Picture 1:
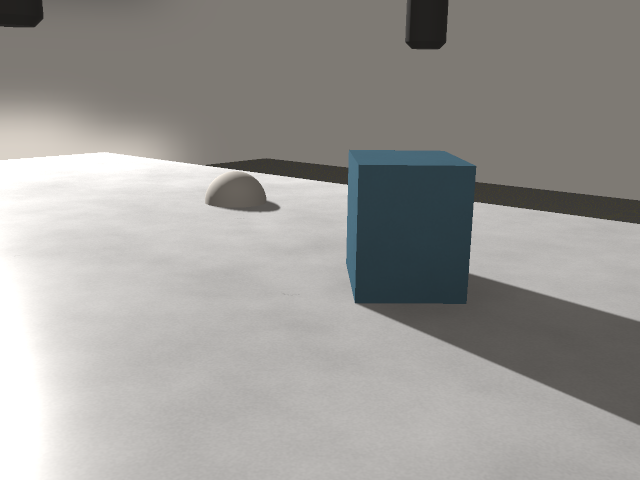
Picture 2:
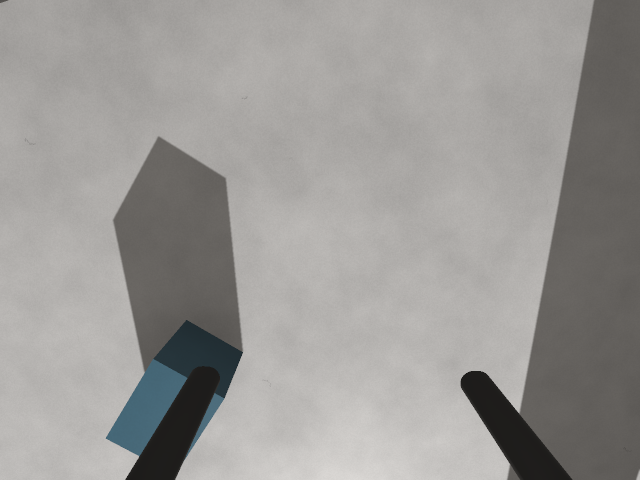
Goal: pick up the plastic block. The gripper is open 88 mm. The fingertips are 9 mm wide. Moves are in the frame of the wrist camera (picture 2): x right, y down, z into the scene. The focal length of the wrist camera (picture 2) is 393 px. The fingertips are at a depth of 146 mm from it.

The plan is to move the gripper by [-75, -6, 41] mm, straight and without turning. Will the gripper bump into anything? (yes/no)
no
